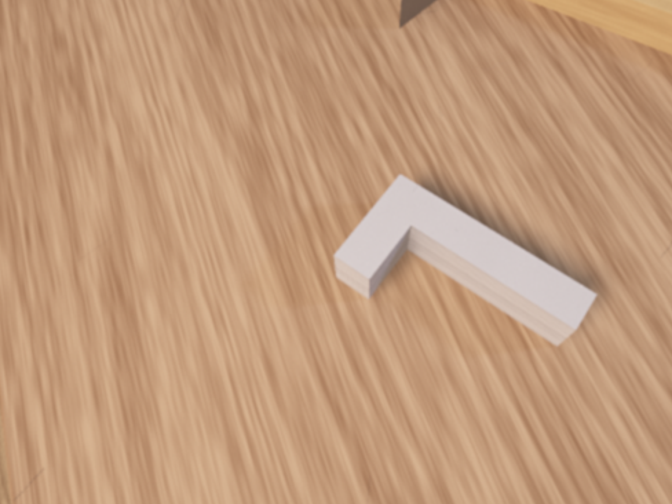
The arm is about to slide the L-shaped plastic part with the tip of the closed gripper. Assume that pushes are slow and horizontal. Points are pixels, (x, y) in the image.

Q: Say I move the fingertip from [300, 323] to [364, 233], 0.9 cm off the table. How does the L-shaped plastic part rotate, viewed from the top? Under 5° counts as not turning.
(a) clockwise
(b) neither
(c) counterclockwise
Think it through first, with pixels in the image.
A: In the image, it goes mostly up.
The center of mass is at [452, 257].
The push's line passes left of the center of mass.
Pushing up, left of the center of mass, turns it clockwise.
Answer: a
